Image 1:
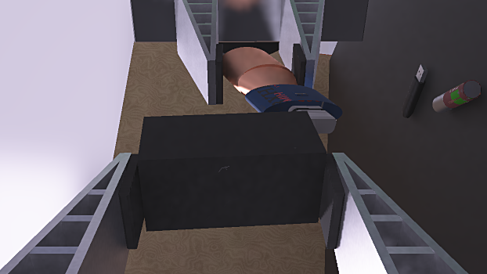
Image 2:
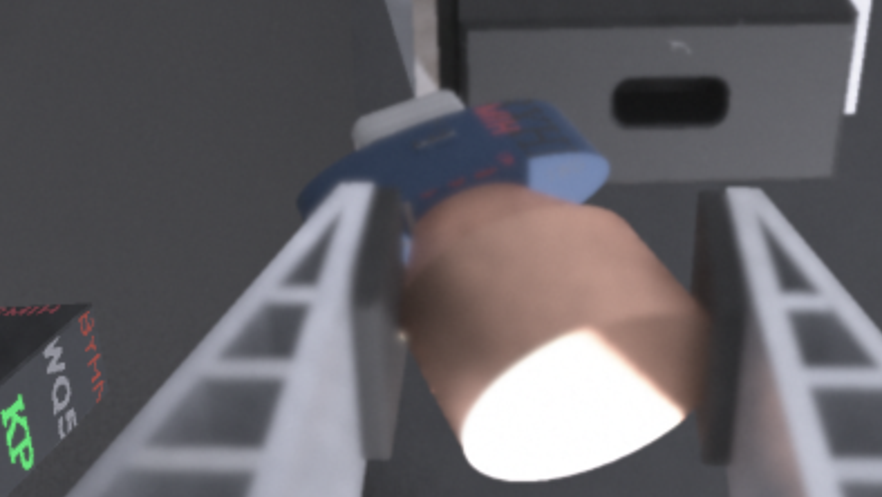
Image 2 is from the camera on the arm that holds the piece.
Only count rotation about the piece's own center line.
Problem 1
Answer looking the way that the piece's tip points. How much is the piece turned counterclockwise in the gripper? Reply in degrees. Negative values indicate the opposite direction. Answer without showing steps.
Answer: +11
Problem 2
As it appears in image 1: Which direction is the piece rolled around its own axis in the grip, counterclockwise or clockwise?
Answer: Clockwise
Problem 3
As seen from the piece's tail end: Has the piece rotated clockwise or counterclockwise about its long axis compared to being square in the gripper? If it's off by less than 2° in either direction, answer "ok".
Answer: Counterclockwise
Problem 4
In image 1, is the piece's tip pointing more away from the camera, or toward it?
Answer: Toward
